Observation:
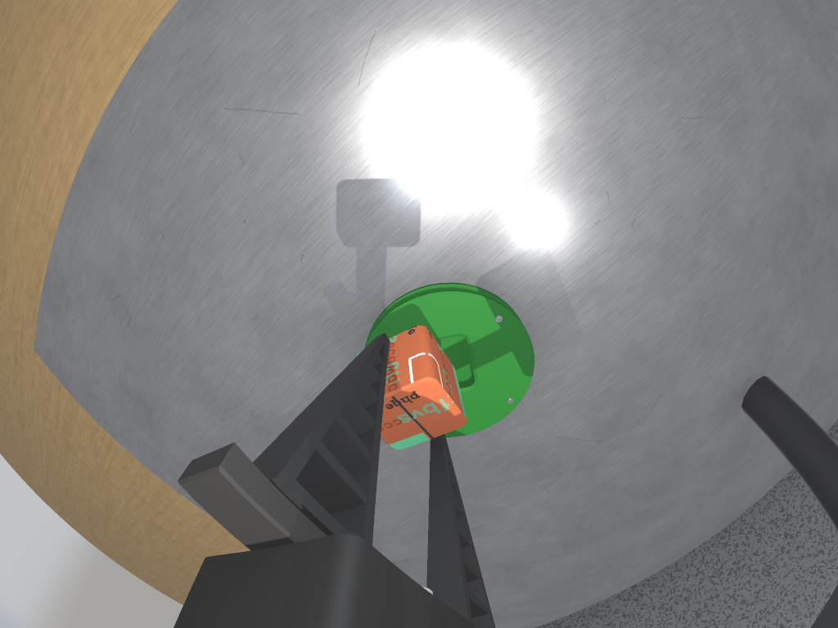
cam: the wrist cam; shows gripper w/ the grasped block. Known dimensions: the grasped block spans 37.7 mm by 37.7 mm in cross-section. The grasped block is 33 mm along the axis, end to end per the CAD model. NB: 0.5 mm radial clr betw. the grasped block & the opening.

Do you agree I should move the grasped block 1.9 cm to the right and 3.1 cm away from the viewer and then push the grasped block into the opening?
Not yet. Tilt the grasped block's back end 6 degrees to the left and 13 degrees toward the viewer, pivoting on its leading end. Roll it 15 degrees clockwise, as seen from its back end. Then make that move, and push it straight in.
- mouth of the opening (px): [441, 368]
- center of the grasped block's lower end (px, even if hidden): [406, 364]
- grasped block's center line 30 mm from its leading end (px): [411, 413]
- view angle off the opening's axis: 33 degrees
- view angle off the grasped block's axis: 44 degrees
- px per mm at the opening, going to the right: 1.6
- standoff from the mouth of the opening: 4.5 cm
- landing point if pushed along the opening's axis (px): [409, 323]
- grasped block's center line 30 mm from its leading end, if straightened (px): [403, 402]
